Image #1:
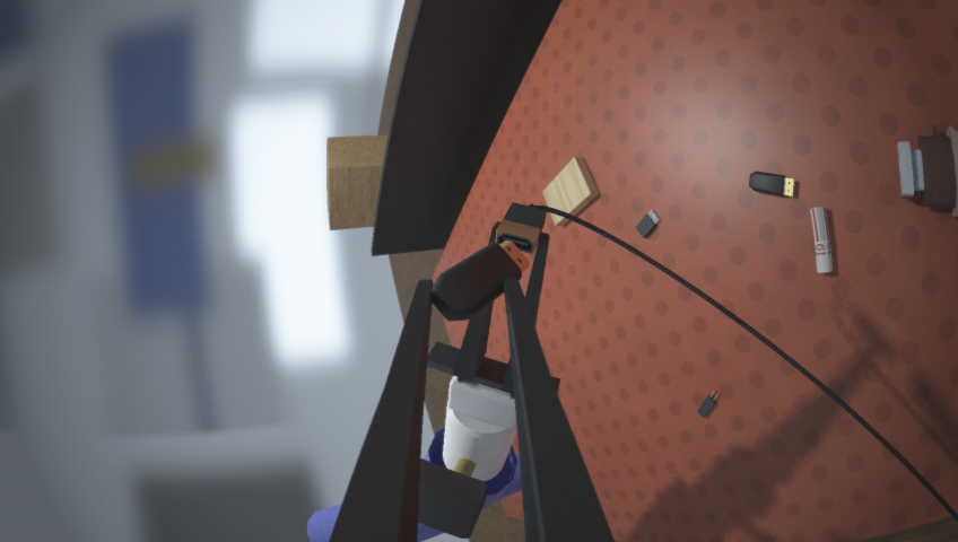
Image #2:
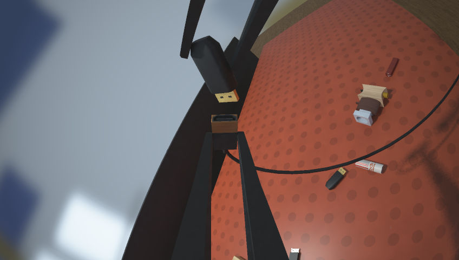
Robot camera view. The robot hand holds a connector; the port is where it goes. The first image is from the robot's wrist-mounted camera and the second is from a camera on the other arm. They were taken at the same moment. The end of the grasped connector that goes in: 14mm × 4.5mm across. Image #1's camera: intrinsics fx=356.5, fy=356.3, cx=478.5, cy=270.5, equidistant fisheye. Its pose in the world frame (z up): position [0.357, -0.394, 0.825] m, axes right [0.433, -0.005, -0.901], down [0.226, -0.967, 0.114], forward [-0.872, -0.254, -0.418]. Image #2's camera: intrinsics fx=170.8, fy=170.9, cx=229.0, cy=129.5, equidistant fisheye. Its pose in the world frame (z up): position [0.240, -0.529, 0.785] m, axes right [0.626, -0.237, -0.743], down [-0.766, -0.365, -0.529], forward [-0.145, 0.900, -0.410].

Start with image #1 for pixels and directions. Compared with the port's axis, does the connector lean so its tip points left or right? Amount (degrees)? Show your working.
Tip at [517, 253]
30 mm back along its center line: [467, 287]
If it were straight, that would be at [496, 301]
The difference has a component of 32.2 px left
At about 2.94 px/mm, that's 32.2 / 2.94 = 11.0 mm
Its tail end leans asin(11.0 / 30) = 22° that way, so its tip points right
=> right, 22°
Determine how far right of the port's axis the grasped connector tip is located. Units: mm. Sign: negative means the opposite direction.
2.9
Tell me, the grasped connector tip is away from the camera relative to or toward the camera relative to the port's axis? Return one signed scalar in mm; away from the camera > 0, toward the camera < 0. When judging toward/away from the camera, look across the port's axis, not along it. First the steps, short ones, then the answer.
Image #1: tip at [517, 253], port at [515, 242]
Image #2: tip at [229, 99], port at [224, 117]
Let g be the gap along the axis, d the offset away from image #1's camera, and s the offset to the right in image #1
s ≈ 2.9 mm
In image #1 it looks 3.6 mm out along the axis: 0.56 g + 0.83 d - 0.01 s = 3.6
In image #2 it looks 11.6 mm out along the axis: 0.77 g - 0.63 d - 0.13 s = 11.6
Solving: g = 12.3 mm, d = -3.9 mm
=> -3.9
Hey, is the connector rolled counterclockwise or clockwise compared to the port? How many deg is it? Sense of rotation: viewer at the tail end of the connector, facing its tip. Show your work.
Across its tip, its midline runs from [506, 240] to [529, 266]
Matched to the port, that would run from [503, 246] to [532, 261]
So it's rolled about 26° clockwise
=> clockwise, 26°
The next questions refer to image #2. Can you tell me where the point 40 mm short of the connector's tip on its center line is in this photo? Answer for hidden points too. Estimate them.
[202, 44]
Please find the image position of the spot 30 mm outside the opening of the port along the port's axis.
[223, 77]
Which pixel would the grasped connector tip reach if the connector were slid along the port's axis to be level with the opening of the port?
[229, 114]
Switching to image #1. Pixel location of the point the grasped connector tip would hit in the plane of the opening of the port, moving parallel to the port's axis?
[524, 238]
